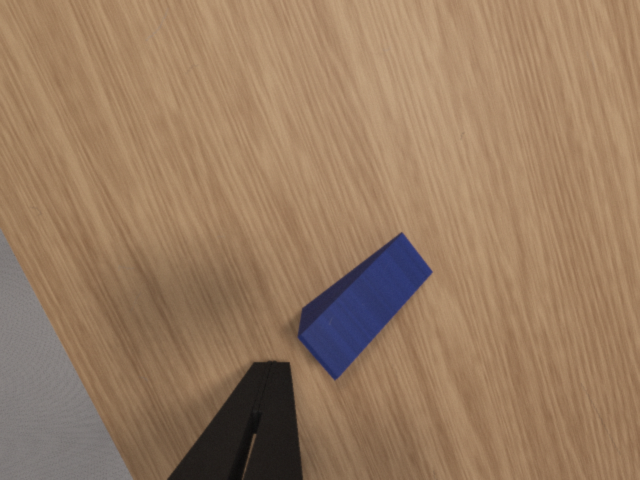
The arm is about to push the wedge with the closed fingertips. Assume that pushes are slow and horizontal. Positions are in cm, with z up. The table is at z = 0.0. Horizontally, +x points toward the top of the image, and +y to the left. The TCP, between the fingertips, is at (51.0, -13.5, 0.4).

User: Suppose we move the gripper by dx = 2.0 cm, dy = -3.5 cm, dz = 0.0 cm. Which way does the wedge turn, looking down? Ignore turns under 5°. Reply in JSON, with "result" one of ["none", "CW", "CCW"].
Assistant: {"result": "CCW"}
